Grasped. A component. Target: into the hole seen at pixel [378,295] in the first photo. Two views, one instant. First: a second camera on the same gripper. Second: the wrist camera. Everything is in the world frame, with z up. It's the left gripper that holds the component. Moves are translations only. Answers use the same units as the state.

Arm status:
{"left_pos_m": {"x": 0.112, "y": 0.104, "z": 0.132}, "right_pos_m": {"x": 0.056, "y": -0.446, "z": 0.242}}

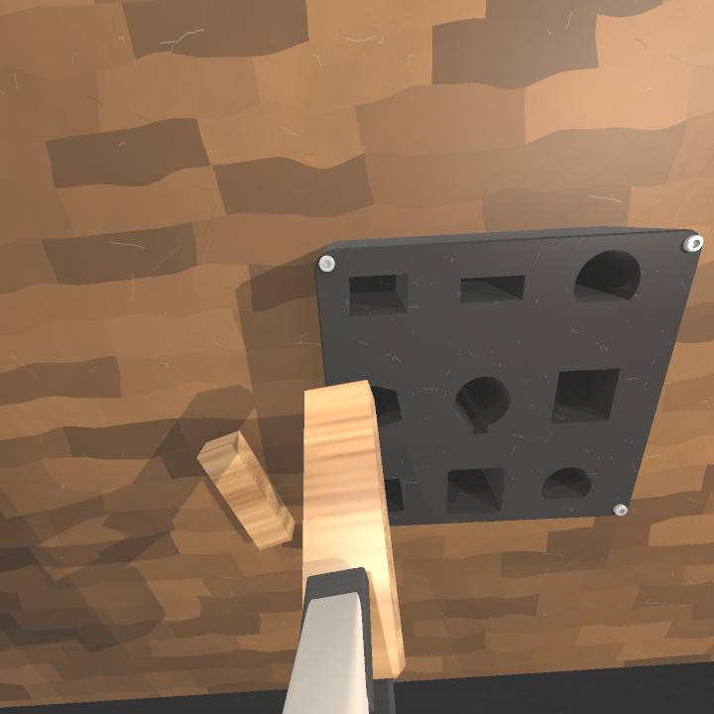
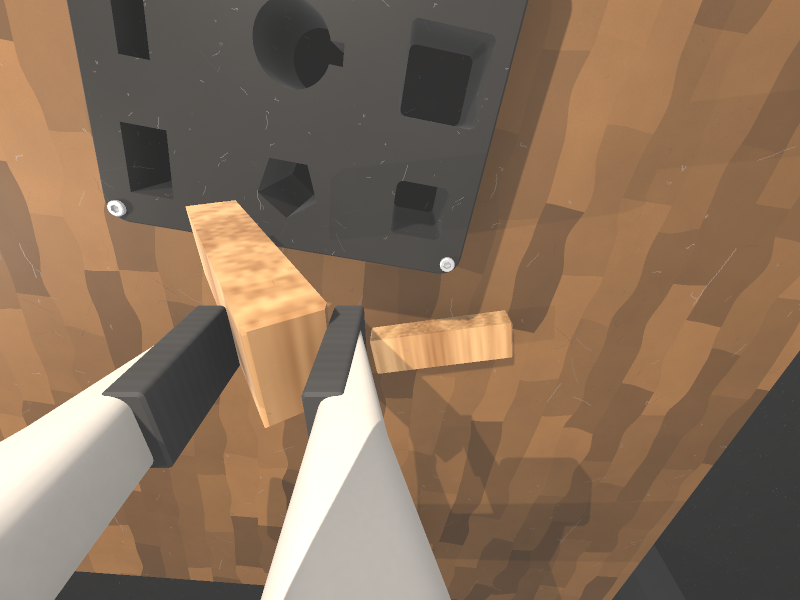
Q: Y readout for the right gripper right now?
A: -0.446 m
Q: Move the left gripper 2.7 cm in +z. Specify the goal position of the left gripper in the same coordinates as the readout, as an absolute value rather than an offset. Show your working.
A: Now at {"x": 0.112, "y": 0.104, "z": 0.132}
Move by {"x": 0.000, "y": 0.000, "z": 0.027}
x: 0.112 + 0.000 = 0.112
y: 0.104 + 0.000 = 0.104
z: 0.132 + 0.027 = 0.159
Final answer: {"x": 0.112, "y": 0.104, "z": 0.159}
